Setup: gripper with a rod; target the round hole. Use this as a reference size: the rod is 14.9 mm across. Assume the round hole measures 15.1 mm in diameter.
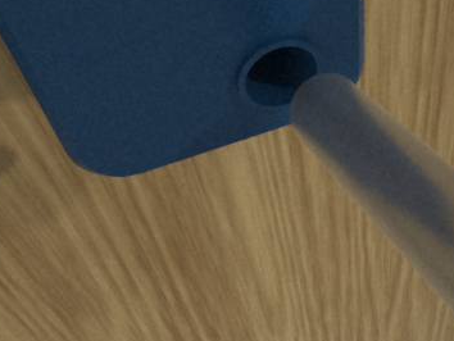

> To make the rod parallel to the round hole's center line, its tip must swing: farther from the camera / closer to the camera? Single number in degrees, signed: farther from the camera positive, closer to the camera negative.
-25

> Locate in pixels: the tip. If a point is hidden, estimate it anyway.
(326, 111)

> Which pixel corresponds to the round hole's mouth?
(281, 77)

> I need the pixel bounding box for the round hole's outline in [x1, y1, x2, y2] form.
[245, 46, 316, 106]

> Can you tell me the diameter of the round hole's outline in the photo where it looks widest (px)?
76 px

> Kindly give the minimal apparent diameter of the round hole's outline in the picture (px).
54 px

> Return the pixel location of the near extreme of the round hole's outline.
(267, 52)

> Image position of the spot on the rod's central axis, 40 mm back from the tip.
(416, 198)

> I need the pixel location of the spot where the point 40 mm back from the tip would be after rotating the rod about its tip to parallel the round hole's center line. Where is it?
(420, 274)

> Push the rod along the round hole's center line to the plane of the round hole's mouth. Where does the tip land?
(302, 68)

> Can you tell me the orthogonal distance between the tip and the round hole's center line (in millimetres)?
4.5 mm
